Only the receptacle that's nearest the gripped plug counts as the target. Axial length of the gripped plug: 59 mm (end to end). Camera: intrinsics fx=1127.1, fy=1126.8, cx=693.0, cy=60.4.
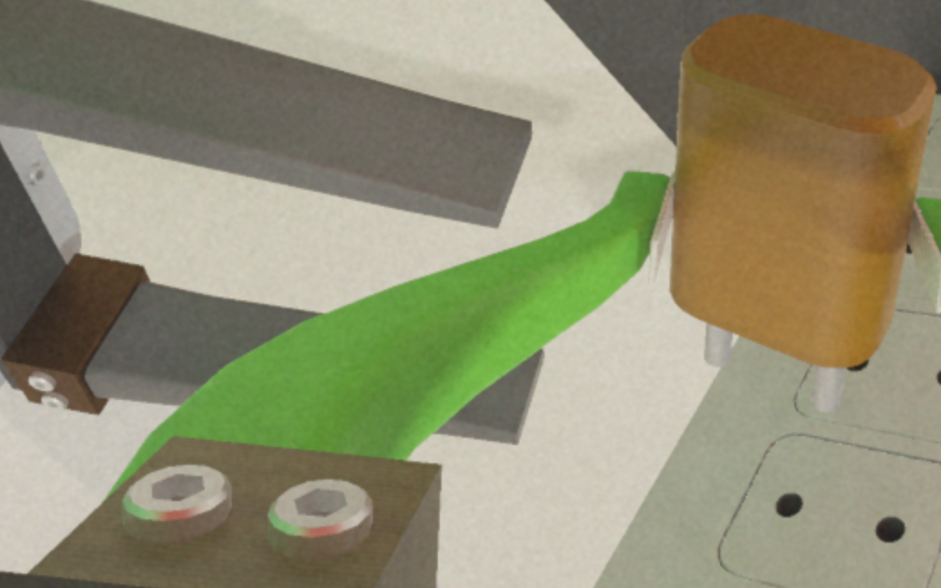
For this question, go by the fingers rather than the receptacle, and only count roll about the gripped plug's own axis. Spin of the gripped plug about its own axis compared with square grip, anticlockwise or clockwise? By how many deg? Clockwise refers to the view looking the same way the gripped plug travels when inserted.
Clockwise, 22°
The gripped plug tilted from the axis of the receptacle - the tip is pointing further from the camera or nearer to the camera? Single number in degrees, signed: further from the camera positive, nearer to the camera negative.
5
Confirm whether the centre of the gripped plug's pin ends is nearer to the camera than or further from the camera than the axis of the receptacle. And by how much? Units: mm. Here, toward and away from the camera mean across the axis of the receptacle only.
Further, 3 mm
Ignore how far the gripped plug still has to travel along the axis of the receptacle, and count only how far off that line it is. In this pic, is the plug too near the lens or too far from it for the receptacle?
Too far
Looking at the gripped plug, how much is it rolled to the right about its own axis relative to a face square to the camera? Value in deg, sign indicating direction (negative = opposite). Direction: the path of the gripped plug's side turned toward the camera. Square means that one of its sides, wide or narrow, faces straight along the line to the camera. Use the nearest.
-19
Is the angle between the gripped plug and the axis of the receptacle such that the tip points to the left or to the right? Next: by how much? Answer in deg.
Left, 20°
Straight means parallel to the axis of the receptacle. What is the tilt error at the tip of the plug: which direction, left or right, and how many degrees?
Left, 20°
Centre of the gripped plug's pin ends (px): [770, 381]
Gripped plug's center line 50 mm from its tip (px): [801, 121]
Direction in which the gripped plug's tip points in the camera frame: [-0.05, 0.86, 0.51]
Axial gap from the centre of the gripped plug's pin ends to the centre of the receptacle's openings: 31 mm
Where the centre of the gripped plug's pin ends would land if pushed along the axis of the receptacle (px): [820, 506]
